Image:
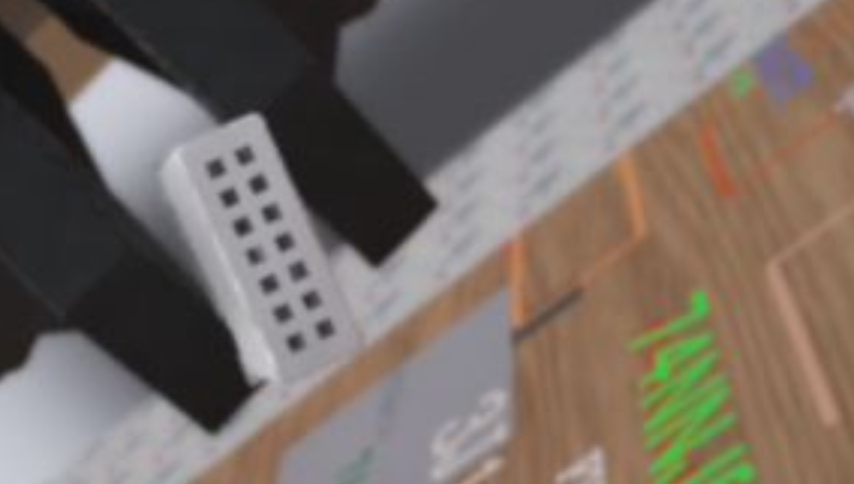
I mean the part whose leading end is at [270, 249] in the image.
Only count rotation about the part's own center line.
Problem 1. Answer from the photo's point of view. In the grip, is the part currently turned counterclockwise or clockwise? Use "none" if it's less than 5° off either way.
clockwise

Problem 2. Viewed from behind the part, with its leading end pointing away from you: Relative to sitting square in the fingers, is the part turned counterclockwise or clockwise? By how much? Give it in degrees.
counterclockwise, 21°

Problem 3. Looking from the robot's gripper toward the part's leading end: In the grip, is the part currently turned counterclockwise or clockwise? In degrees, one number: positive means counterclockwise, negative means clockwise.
21

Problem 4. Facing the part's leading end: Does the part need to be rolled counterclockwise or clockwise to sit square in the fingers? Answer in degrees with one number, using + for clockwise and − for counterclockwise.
-21
